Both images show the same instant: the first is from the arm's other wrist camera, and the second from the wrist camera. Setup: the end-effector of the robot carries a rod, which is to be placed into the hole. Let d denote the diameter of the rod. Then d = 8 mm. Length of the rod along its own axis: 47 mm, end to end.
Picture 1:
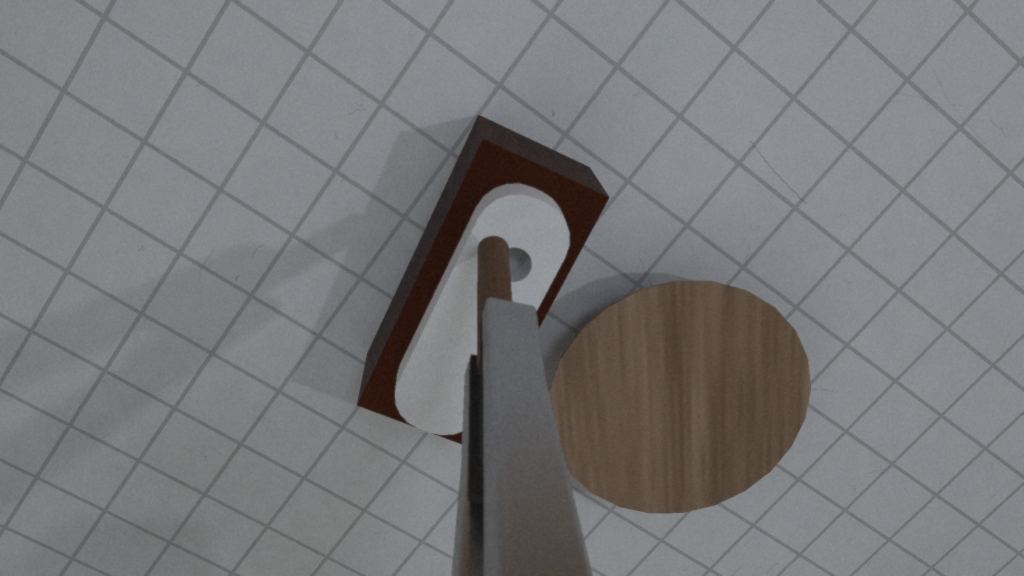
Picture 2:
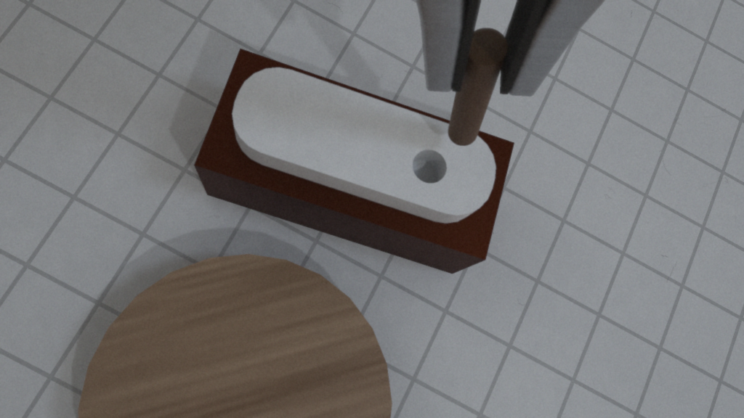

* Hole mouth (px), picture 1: [513, 264]
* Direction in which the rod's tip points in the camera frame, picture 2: [0.05, 0.23, 0.97]
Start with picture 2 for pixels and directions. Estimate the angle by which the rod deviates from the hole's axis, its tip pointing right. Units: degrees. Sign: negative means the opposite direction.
12
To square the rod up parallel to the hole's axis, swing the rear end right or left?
Right
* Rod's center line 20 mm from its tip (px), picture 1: [494, 294]
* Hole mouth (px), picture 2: [429, 166]
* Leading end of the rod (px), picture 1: [493, 249]
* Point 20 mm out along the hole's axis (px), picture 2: [449, 142]
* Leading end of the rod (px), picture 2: [462, 131]
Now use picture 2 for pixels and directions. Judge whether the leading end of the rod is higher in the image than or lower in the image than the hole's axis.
Higher
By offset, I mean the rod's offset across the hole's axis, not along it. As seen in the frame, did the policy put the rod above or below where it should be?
Above
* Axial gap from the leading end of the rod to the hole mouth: 9.6 mm
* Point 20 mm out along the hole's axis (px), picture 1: [519, 293]
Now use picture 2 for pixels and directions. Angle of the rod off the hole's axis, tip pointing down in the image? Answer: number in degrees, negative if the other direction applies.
0
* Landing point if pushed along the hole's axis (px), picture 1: [491, 237]
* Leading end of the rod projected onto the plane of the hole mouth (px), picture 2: [452, 143]
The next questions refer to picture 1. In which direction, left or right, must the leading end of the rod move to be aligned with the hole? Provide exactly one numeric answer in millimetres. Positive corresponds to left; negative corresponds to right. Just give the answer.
-4.5
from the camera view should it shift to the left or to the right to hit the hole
to the right
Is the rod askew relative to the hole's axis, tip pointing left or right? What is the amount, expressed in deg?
Right, 4°
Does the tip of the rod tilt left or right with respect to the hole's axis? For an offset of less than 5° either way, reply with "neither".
neither
